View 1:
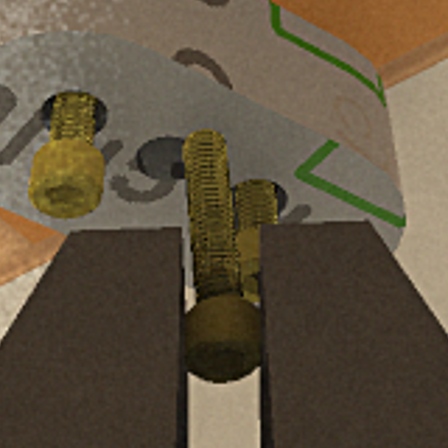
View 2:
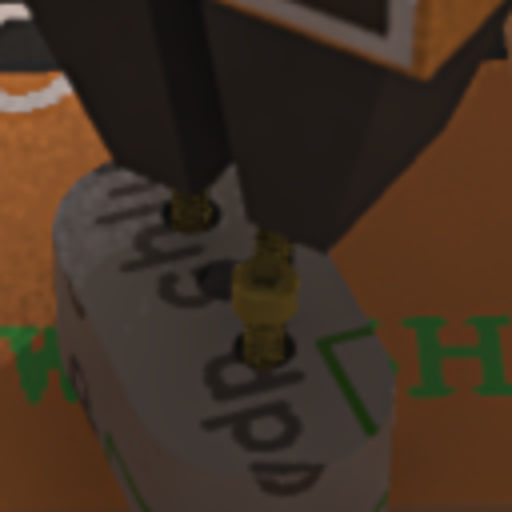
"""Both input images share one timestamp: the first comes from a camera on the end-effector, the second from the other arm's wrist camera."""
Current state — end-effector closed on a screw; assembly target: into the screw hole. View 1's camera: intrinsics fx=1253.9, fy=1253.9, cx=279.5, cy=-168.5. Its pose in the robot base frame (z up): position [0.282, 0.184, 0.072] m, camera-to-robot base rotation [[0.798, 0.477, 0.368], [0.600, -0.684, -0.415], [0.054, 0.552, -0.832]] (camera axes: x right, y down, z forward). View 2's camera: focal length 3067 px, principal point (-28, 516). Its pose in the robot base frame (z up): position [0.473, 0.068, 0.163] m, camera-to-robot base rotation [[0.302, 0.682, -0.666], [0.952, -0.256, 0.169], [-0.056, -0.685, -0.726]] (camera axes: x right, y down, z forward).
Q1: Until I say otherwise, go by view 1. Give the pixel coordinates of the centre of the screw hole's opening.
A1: (168, 159)
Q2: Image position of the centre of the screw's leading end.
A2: (204, 143)
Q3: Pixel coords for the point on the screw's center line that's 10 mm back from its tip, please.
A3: (216, 264)
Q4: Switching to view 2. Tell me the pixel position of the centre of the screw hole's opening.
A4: (226, 279)
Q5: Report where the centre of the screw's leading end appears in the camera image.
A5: (271, 272)
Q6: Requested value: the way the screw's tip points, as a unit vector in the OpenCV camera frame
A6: [0.00, 0.66, 0.75]
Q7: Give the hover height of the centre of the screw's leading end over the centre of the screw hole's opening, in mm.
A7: 0
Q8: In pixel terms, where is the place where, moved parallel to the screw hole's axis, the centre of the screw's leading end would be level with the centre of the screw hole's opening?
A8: (271, 277)
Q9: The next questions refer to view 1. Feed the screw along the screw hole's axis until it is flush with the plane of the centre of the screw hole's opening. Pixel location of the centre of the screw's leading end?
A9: (204, 138)
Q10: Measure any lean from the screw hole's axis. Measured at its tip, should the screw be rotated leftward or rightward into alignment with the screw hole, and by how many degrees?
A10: Rightward, 4°
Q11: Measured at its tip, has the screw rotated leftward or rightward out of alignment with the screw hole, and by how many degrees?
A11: Leftward, 4°
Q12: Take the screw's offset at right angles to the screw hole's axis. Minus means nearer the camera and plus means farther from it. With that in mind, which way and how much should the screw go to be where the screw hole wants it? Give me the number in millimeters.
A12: +2 mm
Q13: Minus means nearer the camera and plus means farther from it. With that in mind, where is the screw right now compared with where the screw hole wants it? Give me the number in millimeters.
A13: -2 mm
